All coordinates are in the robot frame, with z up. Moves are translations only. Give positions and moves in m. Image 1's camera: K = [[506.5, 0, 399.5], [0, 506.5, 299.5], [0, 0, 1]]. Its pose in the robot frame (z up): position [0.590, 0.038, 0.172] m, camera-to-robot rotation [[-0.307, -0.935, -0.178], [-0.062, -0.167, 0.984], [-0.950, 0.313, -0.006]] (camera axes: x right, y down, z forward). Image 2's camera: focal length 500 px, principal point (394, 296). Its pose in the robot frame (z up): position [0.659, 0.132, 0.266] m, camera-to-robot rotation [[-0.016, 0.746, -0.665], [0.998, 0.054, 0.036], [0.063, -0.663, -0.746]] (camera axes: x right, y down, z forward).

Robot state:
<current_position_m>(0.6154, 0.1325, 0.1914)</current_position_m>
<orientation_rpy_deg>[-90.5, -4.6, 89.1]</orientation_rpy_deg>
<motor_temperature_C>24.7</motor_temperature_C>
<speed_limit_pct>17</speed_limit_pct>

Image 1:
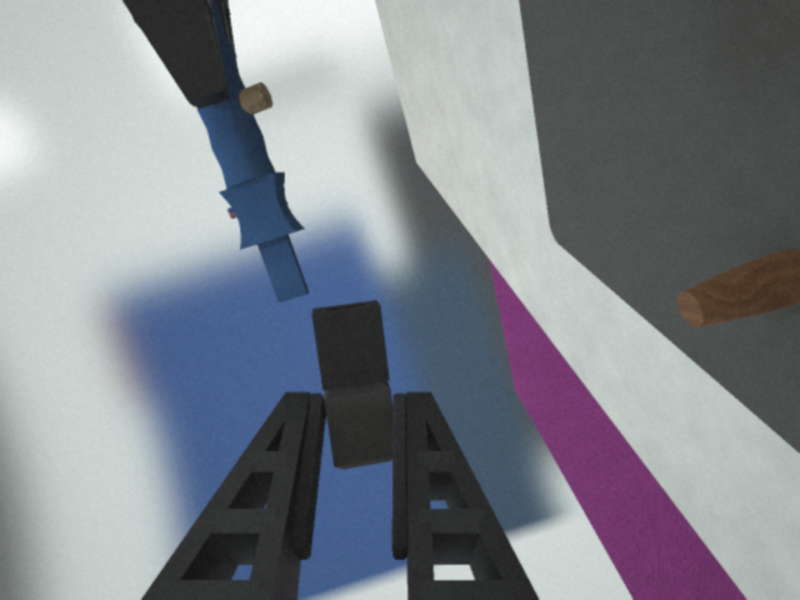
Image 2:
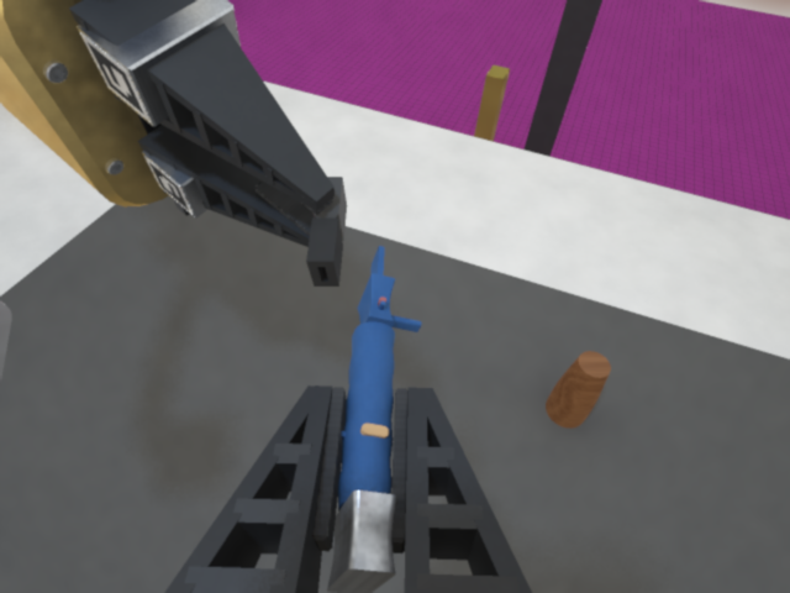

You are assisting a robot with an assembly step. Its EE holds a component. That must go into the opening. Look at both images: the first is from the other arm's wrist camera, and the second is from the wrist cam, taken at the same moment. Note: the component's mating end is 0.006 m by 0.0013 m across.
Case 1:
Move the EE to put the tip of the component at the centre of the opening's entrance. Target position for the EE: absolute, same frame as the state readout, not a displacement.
(0.6127, 0.1199, 0.1816)
